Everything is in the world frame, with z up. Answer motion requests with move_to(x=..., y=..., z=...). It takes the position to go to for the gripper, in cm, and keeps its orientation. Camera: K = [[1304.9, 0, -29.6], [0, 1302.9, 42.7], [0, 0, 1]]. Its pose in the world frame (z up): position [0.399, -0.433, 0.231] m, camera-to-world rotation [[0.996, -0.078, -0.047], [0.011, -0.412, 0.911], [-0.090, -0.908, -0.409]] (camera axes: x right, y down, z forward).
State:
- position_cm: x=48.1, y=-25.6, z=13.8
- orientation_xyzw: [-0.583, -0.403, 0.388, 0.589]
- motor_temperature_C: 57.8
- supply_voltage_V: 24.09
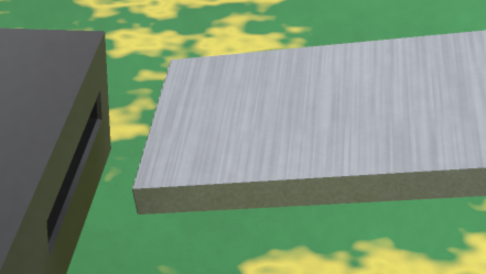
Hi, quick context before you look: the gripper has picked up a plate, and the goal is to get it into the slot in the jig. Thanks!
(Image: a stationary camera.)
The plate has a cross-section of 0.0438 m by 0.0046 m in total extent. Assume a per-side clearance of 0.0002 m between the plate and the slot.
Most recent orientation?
[-0.583, -0.403, 0.388, 0.589]
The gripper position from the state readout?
x=48.1, y=-25.6, z=13.8
